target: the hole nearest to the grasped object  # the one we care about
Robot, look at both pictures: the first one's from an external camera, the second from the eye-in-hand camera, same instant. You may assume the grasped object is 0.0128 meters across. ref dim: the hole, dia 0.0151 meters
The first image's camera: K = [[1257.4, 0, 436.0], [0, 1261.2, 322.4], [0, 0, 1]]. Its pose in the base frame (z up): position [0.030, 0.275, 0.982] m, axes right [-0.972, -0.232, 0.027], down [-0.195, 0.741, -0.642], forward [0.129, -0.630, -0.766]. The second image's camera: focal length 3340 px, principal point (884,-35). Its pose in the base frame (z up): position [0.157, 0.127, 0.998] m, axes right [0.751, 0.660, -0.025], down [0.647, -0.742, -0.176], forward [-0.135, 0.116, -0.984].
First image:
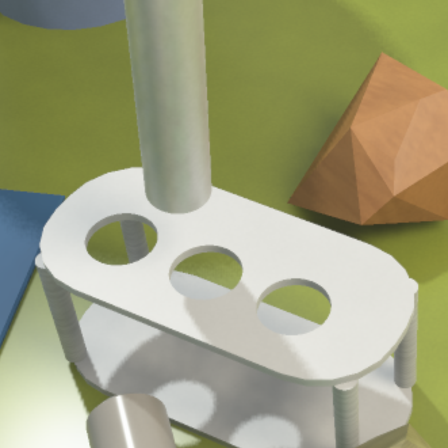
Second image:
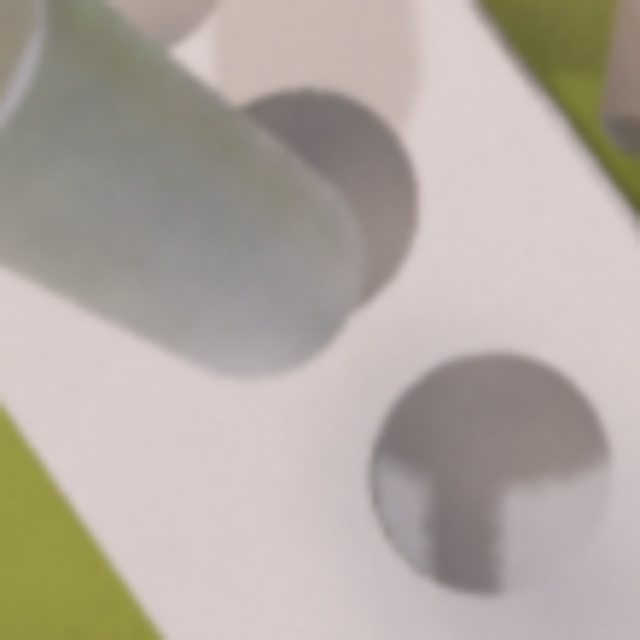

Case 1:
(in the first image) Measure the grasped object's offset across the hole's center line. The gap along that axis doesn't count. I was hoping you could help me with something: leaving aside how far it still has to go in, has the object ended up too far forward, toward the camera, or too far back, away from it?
back

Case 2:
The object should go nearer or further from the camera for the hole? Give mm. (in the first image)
Nearer, 5.1 mm.

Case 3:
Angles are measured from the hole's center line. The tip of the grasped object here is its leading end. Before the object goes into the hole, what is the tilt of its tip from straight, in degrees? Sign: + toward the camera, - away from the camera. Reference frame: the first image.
-4°

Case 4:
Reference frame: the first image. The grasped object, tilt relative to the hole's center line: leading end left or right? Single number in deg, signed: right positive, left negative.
-4

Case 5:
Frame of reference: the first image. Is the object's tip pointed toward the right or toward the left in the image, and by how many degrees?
Toward the left, 4°
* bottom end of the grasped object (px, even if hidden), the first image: (178,193)
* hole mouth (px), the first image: (205,271)
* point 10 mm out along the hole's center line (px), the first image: (200,237)
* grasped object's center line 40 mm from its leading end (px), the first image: (166,34)
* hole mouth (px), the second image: (301,206)
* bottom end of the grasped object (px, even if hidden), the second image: (259,272)
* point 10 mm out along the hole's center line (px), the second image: (268,189)
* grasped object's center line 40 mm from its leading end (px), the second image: (38,127)
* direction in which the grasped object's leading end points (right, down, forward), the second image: [0.07, 0.25, 0.96]
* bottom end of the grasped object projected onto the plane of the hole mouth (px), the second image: (319,296)
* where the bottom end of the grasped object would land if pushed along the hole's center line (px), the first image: (190,255)
